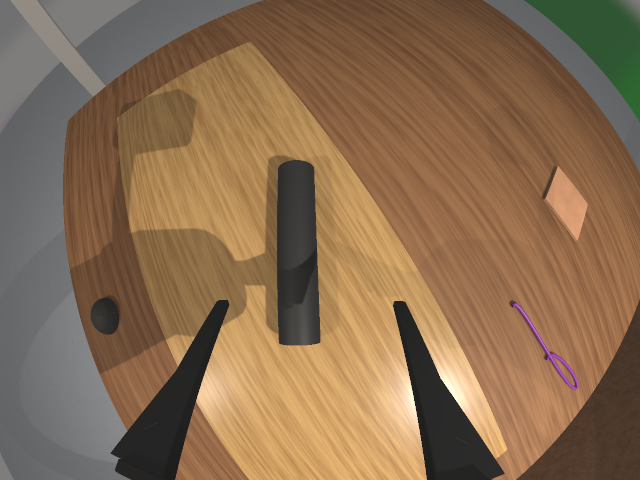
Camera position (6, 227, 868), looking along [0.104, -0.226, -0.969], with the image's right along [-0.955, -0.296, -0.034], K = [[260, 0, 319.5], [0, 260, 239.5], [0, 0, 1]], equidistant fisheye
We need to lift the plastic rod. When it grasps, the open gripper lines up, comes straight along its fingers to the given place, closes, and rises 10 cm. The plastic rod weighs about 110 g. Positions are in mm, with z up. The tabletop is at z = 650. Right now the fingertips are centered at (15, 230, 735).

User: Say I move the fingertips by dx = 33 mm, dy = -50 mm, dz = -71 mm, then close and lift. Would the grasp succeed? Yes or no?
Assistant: Yes
